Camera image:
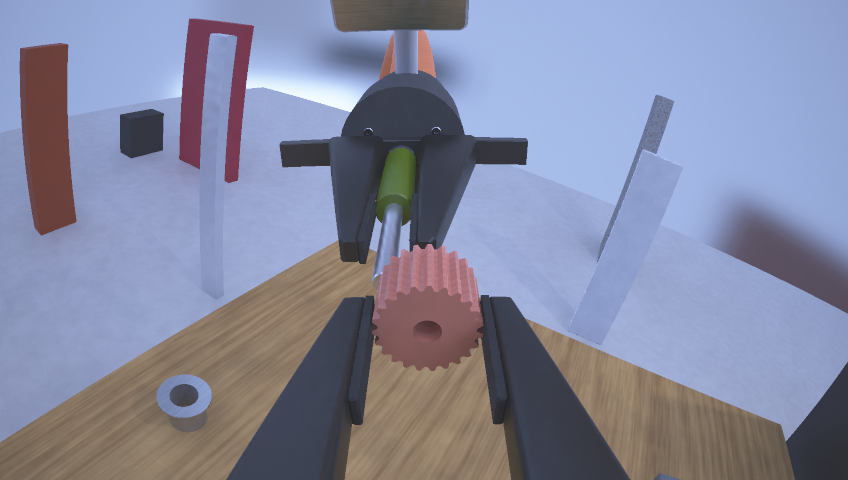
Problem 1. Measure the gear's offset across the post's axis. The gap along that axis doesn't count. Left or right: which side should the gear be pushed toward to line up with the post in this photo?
left

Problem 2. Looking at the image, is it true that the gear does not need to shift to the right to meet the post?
Yes
